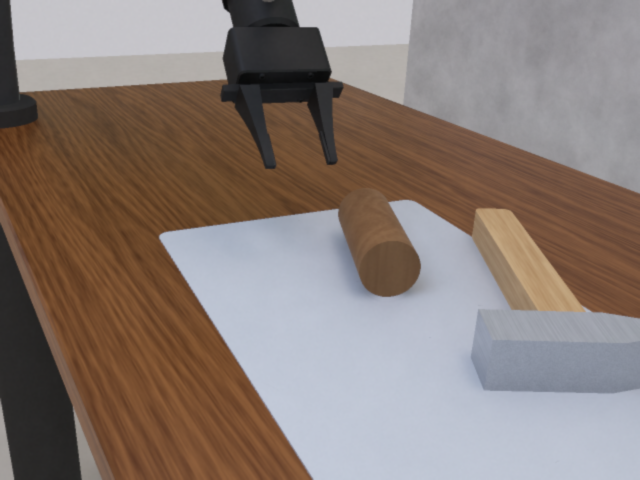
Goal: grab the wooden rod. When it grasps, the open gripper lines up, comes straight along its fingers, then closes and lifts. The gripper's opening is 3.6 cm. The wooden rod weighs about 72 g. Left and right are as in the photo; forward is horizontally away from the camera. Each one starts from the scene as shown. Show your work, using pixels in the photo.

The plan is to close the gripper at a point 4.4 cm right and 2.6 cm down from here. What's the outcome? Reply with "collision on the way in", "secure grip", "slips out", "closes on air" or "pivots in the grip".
Open fingertips: (341, 206) and (390, 202)
Their height above the table: 4.6 cm
Way in: clear.
Between the pads: nothing. They close 0.6 cm to the side of it.
Answer: closes on air

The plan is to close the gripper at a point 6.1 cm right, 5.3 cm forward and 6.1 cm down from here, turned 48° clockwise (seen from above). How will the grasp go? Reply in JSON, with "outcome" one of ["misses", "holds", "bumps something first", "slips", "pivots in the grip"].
Open fingertips: (358, 218) and (401, 229)
Their height above the table: 1.1 cm
Way in: clear.
The fingers overlap it by 0.6 cm from their tips.
They meet a corner or a slope.
That's too steep for friction to hold.
Answer: {"outcome": "slips"}

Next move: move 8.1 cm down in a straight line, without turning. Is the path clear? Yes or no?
Path of the gripper's tip: (302, 165) to (298, 275)
Height above the table: 7.2 cm to -0.9 cm
After 7.1 cm, a finger hits the table at (322, 260).
Answer: No

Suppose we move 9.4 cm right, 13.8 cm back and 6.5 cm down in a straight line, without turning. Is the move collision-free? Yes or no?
Path of the gripper's tip: (302, 165) to (471, 375)
Height above the table: 7.2 cm to 0.7 cm
After 15.2 cm, a finger hits the hammer at (475, 330).
Answer: No

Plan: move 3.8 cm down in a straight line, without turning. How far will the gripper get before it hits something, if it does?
Path of the gripper's tip: (302, 165) to (300, 218)
Height above the table: 7.2 cm to 3.4 cm
Nothing is in the way.
Answer: All the way
